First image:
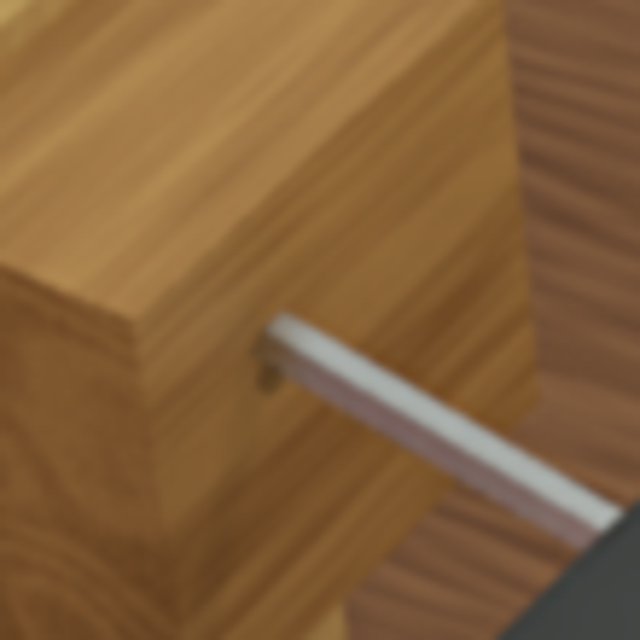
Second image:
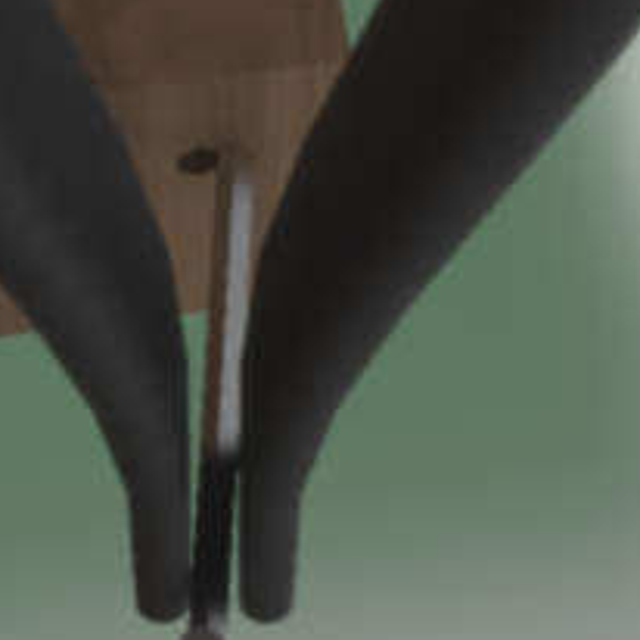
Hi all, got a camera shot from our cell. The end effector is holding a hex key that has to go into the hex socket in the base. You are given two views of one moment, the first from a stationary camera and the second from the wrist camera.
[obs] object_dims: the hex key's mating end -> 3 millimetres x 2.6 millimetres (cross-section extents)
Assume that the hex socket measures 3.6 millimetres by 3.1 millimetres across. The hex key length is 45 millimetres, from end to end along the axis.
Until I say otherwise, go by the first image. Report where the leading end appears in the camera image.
(269, 336)

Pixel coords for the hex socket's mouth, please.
(276, 364)

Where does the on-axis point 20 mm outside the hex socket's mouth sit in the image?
(597, 503)

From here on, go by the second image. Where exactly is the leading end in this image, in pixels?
(235, 156)

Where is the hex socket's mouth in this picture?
(199, 161)

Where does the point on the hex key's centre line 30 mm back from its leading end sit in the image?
(213, 544)

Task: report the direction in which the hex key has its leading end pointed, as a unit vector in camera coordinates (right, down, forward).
[0.05, -0.95, 0.31]

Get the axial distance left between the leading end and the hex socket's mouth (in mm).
0 mm

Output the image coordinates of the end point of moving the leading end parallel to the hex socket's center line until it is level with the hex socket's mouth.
(235, 152)

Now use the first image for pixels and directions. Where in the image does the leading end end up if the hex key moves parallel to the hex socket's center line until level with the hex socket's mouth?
(263, 333)

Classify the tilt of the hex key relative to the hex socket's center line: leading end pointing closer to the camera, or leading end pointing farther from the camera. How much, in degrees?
closer, 9°

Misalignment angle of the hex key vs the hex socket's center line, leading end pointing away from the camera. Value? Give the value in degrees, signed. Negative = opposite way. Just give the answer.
-9

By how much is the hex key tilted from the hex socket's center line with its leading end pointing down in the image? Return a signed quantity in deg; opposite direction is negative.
-7

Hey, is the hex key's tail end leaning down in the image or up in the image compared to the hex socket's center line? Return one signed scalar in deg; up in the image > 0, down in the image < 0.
-7

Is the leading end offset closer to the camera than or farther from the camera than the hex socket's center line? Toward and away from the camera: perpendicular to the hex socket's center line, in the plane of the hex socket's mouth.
closer

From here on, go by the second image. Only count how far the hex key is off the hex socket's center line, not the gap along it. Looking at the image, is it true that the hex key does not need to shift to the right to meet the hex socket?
Yes
